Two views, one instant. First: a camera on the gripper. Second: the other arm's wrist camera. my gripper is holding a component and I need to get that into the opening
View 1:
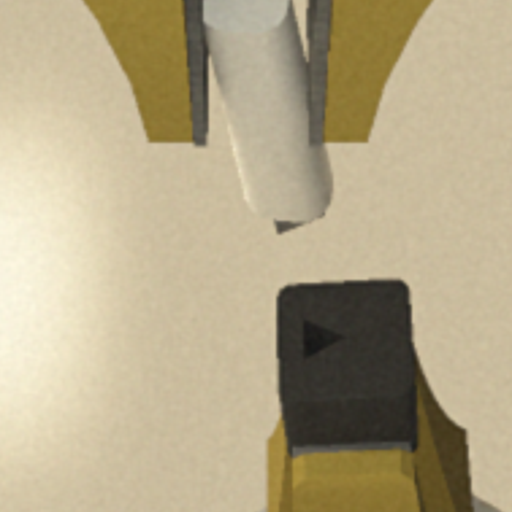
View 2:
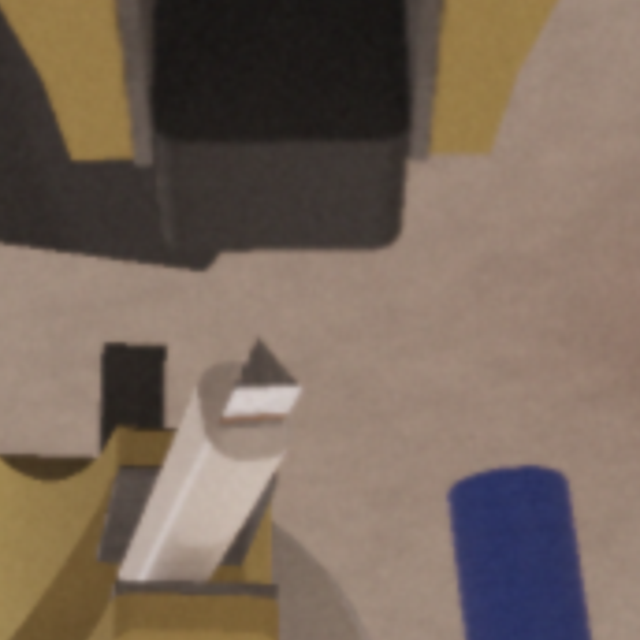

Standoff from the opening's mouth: 29 mm
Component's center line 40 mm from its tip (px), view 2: (172, 553)
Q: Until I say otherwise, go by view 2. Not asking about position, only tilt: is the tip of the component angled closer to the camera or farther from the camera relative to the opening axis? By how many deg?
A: Farther, 1 degree
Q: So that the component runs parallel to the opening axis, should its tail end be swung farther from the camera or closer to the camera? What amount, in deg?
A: Farther, 1 degree
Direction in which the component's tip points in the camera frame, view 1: [0.09, 0.44, 0.89]
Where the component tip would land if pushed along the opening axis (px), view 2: (260, 199)
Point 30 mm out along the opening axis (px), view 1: (300, 199)
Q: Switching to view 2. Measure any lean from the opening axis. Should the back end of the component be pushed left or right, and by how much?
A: Right, 14°
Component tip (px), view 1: (296, 213)
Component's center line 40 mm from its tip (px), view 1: (257, 53)
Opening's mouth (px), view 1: (317, 338)
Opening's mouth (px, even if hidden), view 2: (282, 192)
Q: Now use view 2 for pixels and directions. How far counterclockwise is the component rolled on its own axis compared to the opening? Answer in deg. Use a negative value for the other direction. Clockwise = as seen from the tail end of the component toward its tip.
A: -10
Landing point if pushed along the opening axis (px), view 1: (313, 349)
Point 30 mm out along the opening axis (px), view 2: (284, 367)
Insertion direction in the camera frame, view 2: [0.01, -0.56, -0.83]
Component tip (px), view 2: (265, 370)
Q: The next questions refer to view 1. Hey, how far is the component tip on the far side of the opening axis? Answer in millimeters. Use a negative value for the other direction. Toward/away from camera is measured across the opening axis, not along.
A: -2
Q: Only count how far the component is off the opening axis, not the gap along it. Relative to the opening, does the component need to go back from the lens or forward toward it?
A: Back from the lens, 2 mm.
